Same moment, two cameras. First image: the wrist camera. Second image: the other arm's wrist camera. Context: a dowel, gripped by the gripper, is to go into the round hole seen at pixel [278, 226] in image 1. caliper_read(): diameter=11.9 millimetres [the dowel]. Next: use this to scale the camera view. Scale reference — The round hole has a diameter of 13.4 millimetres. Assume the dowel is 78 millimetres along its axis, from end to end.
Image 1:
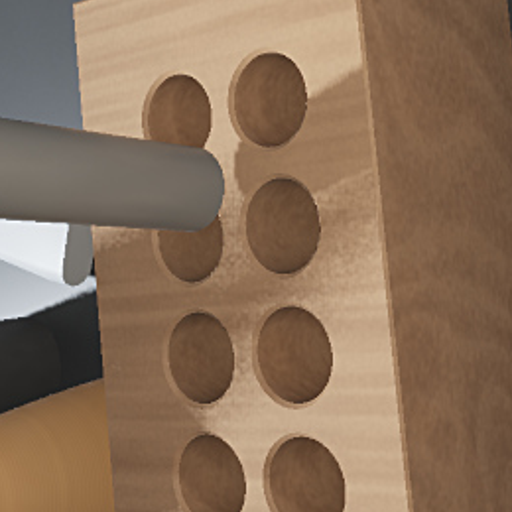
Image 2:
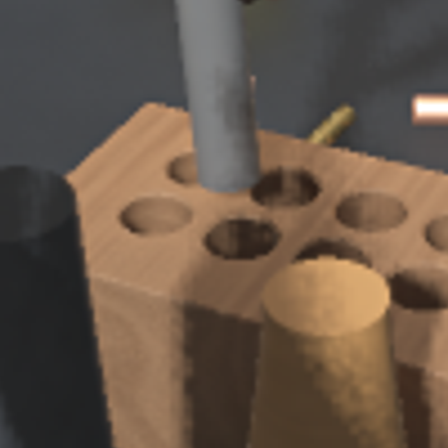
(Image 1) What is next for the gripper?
Tilt the dowel's back end 5° toward the bottom of the picture, pivoting on its leading end. Shift the dowel 0.006 m toward the bottom of the picture and 0.010 m to the near side. Then push it straight in.
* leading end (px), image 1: (192, 189)
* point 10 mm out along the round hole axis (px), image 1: (230, 229)
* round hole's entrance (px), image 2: (284, 187)
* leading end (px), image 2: (229, 176)
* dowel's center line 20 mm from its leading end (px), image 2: (218, 79)
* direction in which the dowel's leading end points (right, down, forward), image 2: [0.06, 0.92, 0.39]
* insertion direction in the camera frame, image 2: [-0.01, 0.90, 0.44]
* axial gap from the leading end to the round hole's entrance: 0.006 m
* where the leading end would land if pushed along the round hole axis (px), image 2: (230, 205)
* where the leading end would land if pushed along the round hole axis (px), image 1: (223, 188)
